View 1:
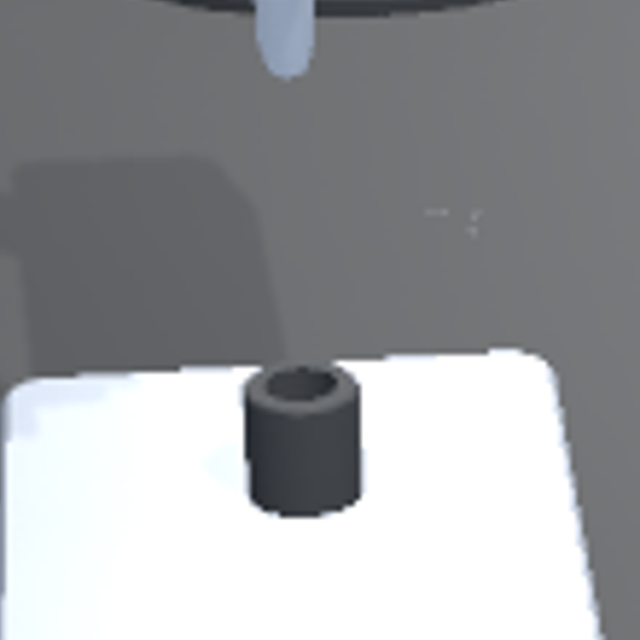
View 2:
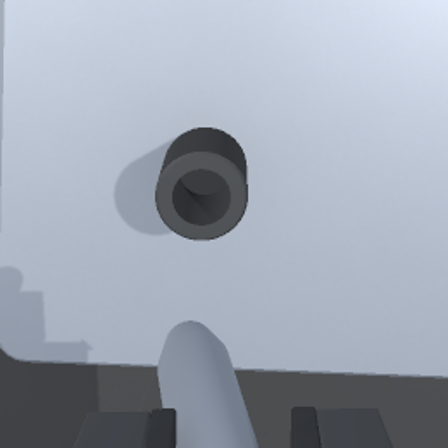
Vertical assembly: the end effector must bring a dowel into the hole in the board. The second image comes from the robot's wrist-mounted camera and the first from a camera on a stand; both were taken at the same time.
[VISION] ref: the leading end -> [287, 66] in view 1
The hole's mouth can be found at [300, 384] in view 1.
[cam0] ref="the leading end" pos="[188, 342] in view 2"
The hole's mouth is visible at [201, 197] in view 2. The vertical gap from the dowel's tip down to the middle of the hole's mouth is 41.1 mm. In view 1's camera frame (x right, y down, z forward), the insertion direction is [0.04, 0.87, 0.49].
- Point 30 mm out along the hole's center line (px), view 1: [289, 153]
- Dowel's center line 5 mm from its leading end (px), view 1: [285, 29]
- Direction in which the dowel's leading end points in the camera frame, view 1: [0.03, 0.77, 0.64]
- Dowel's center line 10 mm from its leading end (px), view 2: [203, 405]
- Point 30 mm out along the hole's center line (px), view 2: [190, 291]
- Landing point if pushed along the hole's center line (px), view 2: [204, 195]
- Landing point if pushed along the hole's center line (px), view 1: [303, 386]

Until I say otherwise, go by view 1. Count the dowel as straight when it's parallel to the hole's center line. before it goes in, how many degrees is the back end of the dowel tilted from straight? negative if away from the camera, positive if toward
+11°

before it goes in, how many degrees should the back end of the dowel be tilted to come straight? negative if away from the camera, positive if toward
-11°
